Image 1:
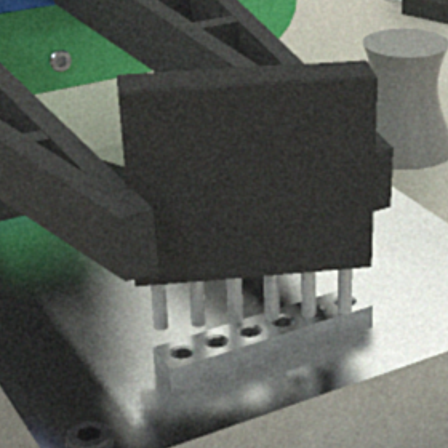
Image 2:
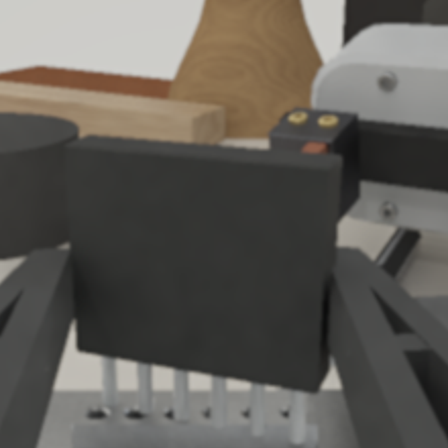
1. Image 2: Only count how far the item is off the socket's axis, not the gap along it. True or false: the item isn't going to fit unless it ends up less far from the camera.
False
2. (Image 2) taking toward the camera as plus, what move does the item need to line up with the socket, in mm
-2.2 mm
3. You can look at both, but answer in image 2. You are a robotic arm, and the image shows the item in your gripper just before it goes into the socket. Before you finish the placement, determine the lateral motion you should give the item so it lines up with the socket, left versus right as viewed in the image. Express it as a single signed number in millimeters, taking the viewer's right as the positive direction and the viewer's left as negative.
-0.7 mm
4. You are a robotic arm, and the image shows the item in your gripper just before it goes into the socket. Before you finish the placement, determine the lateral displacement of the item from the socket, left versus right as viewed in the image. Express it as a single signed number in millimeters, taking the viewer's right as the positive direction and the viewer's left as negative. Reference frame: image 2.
+0.7 mm
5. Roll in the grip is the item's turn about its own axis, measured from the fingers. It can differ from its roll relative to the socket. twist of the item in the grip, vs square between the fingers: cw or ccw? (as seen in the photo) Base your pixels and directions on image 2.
cw
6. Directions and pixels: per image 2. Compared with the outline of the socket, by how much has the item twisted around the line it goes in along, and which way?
Clockwise, 21°.
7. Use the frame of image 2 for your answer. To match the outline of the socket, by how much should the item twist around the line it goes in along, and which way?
Anticlockwise, 21°.
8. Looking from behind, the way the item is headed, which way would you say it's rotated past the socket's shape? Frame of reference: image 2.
Clockwise.
